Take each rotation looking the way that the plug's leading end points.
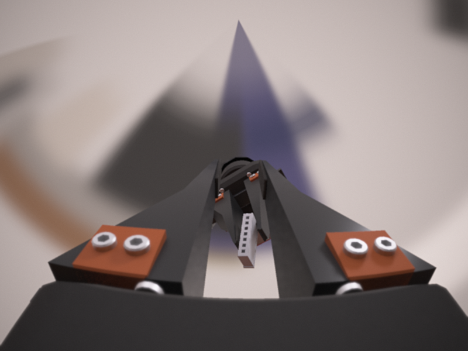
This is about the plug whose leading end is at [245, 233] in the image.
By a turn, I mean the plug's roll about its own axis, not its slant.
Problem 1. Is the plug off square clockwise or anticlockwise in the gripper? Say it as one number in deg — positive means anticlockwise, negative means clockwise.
26
